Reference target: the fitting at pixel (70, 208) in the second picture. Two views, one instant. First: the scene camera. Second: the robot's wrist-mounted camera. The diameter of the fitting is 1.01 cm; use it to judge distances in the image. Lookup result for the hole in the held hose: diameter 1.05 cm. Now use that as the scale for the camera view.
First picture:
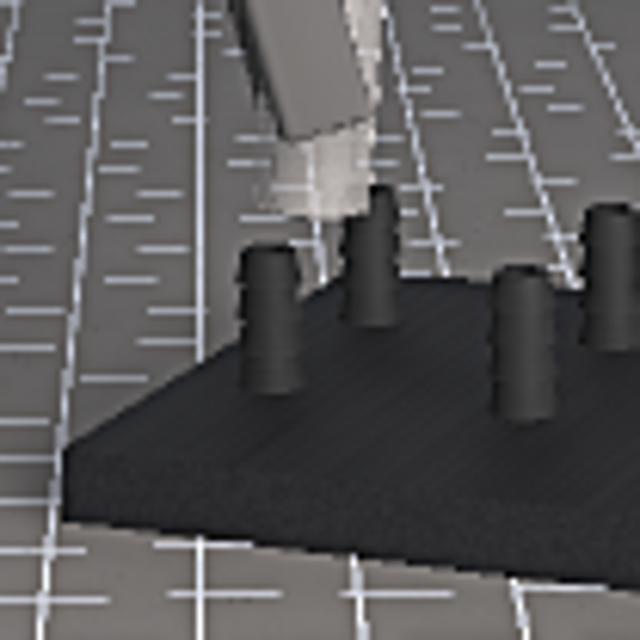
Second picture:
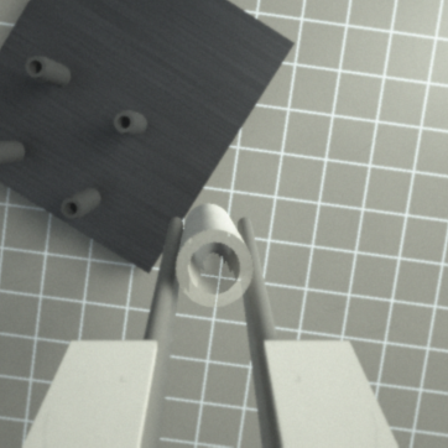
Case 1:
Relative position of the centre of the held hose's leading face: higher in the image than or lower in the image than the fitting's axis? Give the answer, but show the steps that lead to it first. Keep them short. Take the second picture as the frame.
Leading end at (207, 227), fitting at (70, 208)
Gap along the axis ≈ 19.7 mm
Pushed straight on, it lands at (208, 213)
Its miss has a component of 5.2 px down in the image
Scale that way ≈ 2.54 px/mm
Offset = 5.2 / 2.54 = 2.0 mm
Answer: lower
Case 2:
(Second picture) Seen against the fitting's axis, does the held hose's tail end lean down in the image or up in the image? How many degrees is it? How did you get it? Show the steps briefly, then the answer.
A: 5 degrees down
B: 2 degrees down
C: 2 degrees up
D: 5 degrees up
Leading end at (207, 227)
30 mm back along its center line: (211, 249)
If it were straight, that would be at (207, 259)
The difference has a component of 9.8 px up in the image
At about 3.98 px/mm, that's 9.8 / 3.98 = 2.5 mm
Its tail end leans asin(2.5 / 30) = 5° that way, so its leading end points down in the image
Answer: D
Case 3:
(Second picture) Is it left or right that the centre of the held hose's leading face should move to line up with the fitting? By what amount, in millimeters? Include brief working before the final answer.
Leading end at (207, 227), fitting at (70, 208)
Gap along the axis ≈ 19.7 mm
Pushed straight on, it lands at (208, 213)
Its miss has a component of 137.3 px right
Scale that way ≈ 2.57 px/mm
Offset = 137.3 / 2.57 = 53.4 mm
Answer: left, 53.4 mm
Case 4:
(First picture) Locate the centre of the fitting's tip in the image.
(268, 249)
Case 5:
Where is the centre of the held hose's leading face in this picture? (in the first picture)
(310, 204)
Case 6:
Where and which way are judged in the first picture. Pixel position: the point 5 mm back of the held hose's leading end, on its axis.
(313, 168)
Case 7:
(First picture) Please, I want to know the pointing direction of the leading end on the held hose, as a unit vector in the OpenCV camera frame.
[-0.05, 0.97, 0.25]
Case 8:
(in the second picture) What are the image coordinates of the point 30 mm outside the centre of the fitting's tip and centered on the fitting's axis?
(31, 229)
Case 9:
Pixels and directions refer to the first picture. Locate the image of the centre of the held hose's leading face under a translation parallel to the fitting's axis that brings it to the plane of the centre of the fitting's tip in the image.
(313, 345)
